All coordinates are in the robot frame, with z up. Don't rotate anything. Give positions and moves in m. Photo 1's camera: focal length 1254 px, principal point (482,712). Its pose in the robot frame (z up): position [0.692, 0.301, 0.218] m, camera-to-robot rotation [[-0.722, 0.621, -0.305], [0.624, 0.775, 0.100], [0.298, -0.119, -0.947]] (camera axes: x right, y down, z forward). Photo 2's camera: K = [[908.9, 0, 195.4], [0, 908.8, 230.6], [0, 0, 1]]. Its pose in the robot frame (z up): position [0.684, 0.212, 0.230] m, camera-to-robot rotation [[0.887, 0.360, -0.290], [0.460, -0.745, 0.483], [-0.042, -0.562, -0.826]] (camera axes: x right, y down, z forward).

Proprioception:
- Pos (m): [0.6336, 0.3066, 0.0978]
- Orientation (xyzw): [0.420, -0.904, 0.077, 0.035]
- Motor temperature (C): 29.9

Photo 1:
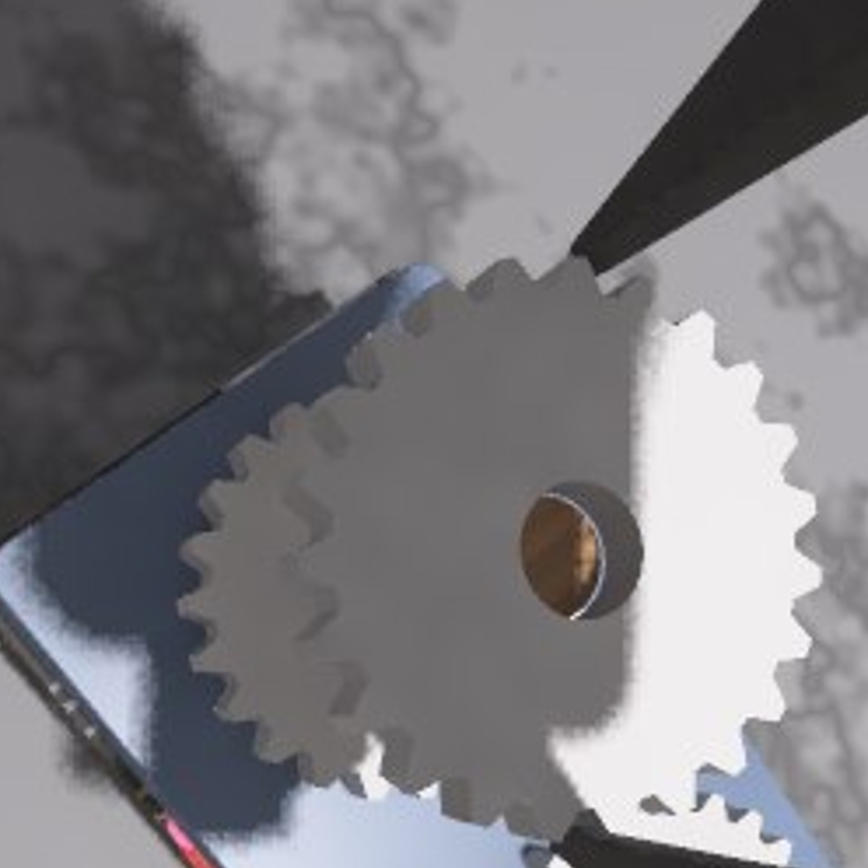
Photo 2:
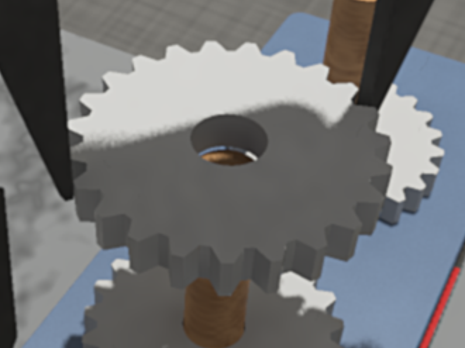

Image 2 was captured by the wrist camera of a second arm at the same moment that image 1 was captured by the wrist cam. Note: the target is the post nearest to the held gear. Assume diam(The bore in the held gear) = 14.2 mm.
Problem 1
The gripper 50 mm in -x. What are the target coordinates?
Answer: [0.5836, 0.3066, 0.0978]
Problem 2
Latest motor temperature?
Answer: 29.9 C
